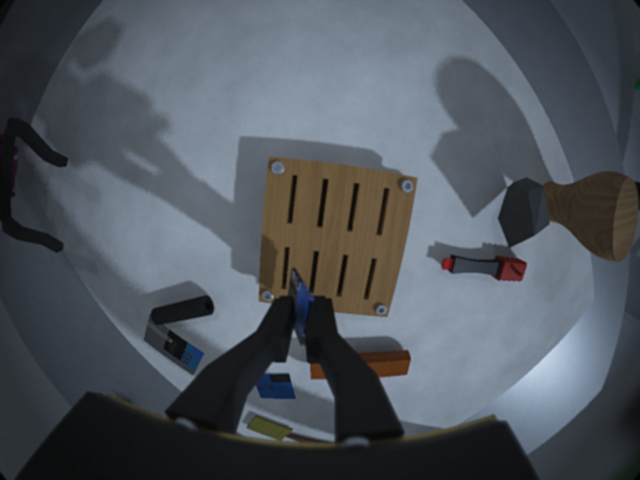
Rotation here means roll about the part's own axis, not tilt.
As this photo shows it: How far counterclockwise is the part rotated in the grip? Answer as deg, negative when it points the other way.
-12
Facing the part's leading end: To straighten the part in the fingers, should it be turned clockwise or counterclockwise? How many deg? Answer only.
Clockwise, 12°
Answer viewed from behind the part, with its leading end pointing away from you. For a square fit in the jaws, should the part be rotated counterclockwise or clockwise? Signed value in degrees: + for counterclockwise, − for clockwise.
12
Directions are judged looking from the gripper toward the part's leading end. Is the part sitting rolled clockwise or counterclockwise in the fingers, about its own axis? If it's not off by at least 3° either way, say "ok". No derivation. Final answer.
Clockwise
